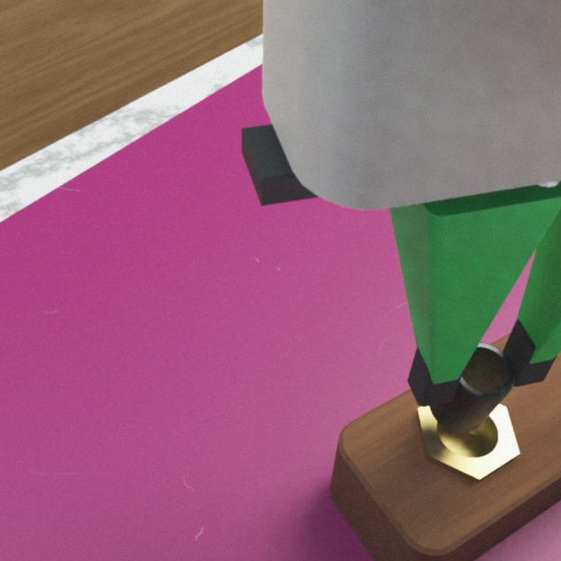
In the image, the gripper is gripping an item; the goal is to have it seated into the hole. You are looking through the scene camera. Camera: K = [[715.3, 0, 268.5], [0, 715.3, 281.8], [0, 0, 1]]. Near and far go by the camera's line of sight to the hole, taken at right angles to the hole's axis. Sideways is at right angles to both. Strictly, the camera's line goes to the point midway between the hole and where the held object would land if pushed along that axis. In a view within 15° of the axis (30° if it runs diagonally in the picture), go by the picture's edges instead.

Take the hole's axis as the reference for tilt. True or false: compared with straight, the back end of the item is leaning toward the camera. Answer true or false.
true
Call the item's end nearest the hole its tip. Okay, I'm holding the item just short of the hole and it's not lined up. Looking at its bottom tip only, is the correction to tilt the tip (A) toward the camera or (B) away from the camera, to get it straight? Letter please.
A
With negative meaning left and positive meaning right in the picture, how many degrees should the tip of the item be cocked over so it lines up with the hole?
7°
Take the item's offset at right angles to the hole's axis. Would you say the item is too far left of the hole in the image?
Yes
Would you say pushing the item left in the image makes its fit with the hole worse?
Yes
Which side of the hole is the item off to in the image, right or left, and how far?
Left, 5 mm
